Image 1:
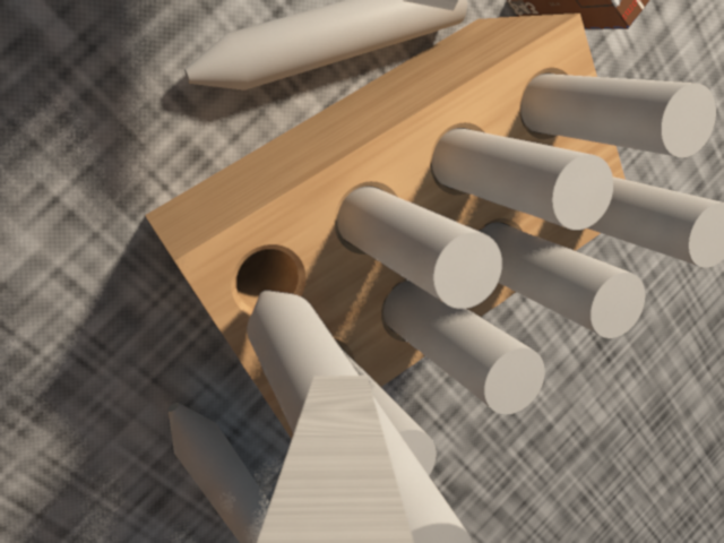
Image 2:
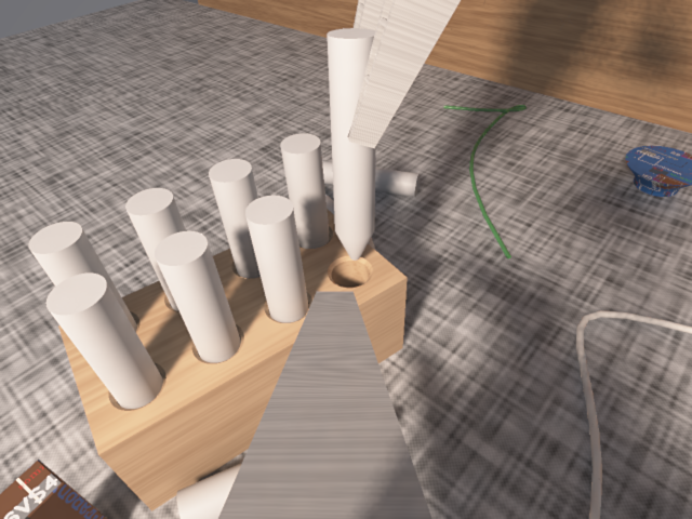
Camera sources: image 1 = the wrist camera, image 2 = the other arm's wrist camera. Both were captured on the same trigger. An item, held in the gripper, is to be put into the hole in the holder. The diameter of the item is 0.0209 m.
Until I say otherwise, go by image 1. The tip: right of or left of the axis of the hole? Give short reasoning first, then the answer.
Tip at (265,298), hole at (269,281)
Gap along the axis ≈ 7.4 mm
Pushed straight in, it lands at (259,291)
Its miss has a component of 10.4 px left
Scale that way ≈ 2.96 px/mm
Offset = 10.4 / 2.96 = 3.5 mm
So: Left

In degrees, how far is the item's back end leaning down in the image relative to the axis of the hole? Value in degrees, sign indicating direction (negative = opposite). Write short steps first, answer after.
Tip at (265,298)
30 mm back along its center line: (292,344)
If it were straight, that would be at (296,332)
The difference has a component of 11.2 px down in the image
At about 3.25 px/mm, that's 11.2 / 3.25 = 3.4 mm
Its back end leans asin(3.4 / 30) = 7° that way, so its tip points up in the image
So: 7

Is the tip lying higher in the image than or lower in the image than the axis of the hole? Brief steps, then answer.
Tip at (265,298), hole at (269,281)
Gap along the axis ≈ 7.4 mm
Pushed straight in, it lands at (259,291)
Its miss has a component of 8.0 px down in the image
Scale that way ≈ 2.87 px/mm
Offset = 8.0 / 2.87 = 2.8 mm
So: Lower
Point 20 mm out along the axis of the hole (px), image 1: (288,301)
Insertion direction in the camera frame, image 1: [-0.40, -0.29, 0.87]
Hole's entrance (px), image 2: (350,271)
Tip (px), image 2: (355,257)
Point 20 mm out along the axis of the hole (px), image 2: (348,244)
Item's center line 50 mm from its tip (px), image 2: (354,175)
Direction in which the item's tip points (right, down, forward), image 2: [0.02, 0.80, 0.60]
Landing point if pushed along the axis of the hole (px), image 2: (355,267)

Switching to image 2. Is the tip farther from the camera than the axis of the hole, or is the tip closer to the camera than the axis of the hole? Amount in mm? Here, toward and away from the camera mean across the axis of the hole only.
Farther, 3.2 mm
